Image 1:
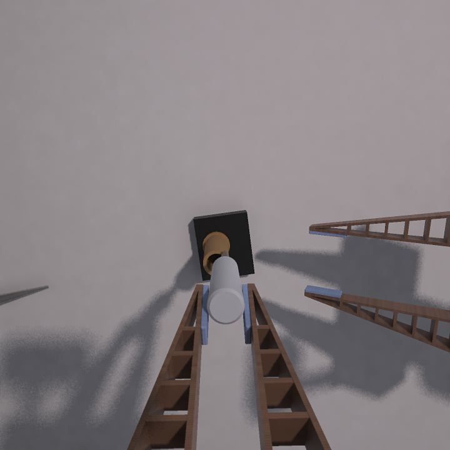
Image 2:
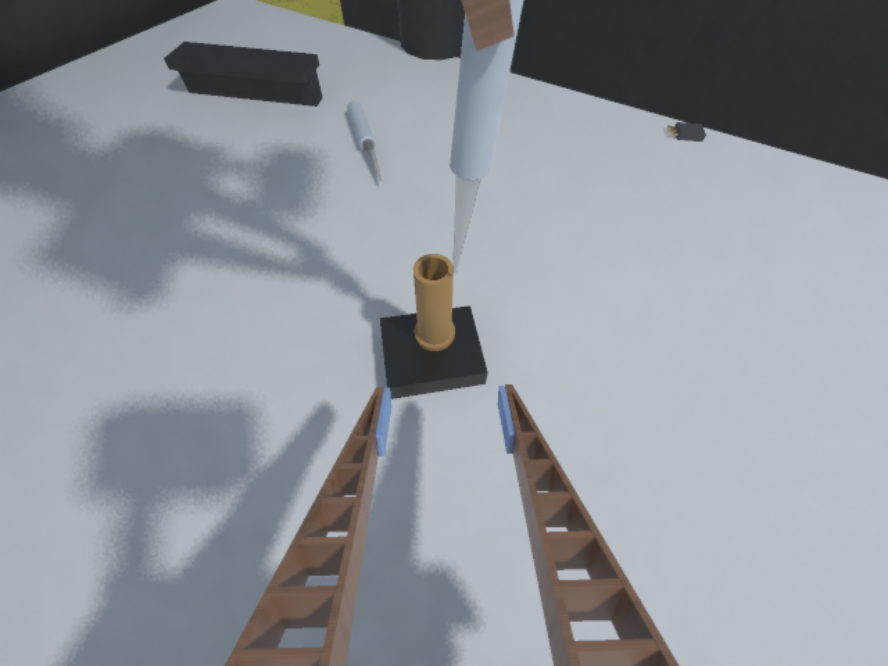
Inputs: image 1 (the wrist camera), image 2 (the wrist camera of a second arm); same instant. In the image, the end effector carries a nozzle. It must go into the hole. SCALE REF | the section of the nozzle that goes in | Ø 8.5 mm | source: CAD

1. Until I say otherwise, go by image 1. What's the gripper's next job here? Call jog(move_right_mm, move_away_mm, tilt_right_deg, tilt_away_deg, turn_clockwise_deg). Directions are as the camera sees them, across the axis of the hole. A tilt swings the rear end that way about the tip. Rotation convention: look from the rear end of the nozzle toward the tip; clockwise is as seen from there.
jog(-5.6, 8.3, 1, 4, 0)
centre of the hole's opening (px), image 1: (216, 263)
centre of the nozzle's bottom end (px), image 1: (224, 251)
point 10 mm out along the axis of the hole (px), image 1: (216, 267)
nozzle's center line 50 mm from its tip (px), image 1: (225, 269)
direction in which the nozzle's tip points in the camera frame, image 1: [-0.01, -0.11, 0.99]
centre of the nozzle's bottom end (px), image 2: (454, 272)
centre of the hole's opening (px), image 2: (433, 268)
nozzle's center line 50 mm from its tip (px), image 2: (470, 162)
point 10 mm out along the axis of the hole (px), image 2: (433, 252)
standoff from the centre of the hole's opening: 3.6 mm
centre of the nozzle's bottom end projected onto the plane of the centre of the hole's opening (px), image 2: (454, 277)
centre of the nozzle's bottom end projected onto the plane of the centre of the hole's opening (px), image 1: (224, 250)
